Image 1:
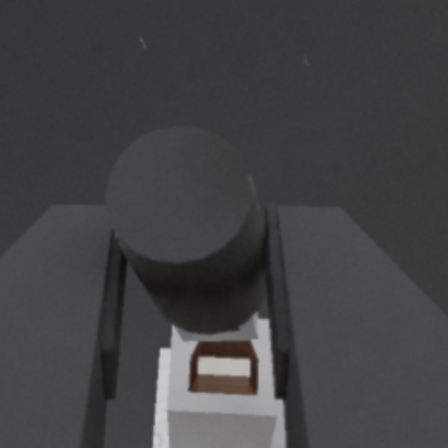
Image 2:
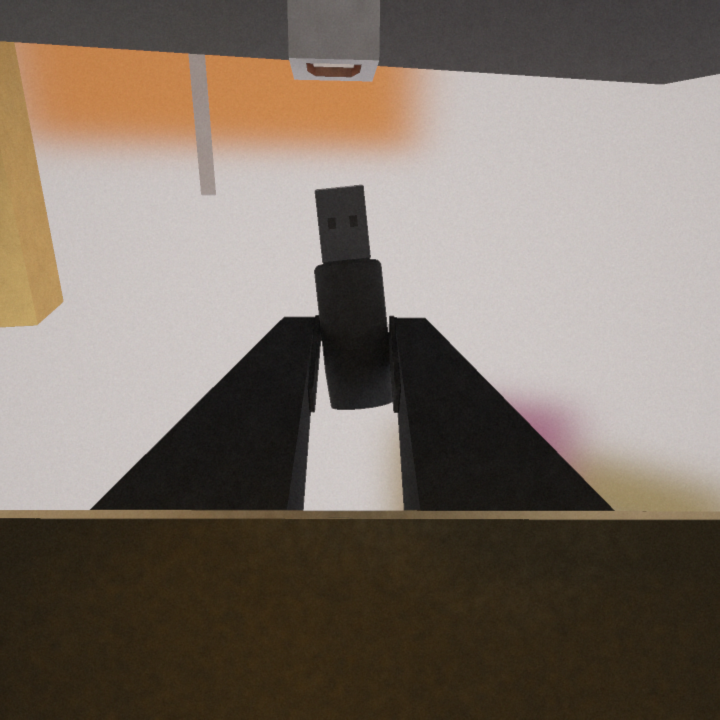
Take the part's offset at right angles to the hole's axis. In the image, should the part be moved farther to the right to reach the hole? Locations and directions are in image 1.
Yes
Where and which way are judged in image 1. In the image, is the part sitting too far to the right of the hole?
No
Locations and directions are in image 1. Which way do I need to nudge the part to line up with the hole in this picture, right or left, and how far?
Right, 0.9 mm
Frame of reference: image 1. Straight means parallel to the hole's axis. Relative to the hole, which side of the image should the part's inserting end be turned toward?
Left
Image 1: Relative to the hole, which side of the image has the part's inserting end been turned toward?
Right
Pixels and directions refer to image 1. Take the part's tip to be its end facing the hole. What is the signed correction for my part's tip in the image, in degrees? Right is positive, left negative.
-6°
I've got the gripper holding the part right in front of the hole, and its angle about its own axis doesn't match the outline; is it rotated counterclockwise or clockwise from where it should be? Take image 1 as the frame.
It's rotated 3° counterclockwise from where it should be.
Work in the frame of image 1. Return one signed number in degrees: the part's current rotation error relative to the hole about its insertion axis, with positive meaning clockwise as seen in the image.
-3
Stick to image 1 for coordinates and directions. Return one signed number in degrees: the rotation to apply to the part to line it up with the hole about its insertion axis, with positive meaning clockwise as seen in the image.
3
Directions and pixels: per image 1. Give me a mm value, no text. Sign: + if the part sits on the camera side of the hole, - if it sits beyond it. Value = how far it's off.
0.9
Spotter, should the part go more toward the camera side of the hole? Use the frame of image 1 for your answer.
No
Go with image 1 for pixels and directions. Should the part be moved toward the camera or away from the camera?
away from the camera
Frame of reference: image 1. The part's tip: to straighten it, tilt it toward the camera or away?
Toward, by 12°.
